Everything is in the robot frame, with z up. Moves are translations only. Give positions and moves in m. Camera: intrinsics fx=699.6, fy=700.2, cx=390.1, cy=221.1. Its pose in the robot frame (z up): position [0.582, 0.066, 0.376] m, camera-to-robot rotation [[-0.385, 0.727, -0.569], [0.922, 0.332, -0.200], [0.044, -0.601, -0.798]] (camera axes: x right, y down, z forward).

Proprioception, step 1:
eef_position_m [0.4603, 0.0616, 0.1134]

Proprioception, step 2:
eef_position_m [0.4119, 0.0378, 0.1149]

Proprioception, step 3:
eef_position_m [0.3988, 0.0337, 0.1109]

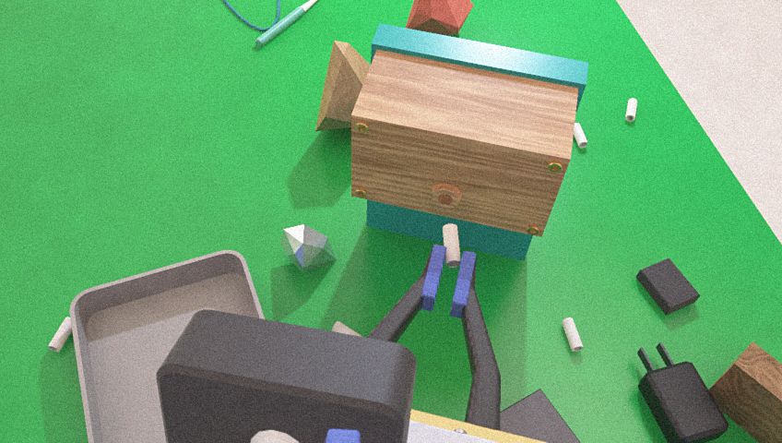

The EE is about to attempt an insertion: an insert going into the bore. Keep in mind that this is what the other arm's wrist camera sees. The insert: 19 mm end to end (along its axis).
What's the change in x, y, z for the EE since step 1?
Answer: [-0.0615, -0.0279, -0.0025]
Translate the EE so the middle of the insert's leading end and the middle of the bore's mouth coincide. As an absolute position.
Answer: [0.3811, 0.0254, 0.1077]
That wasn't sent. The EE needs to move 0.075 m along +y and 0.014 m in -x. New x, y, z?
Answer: [0.3848, 0.1087, 0.1109]
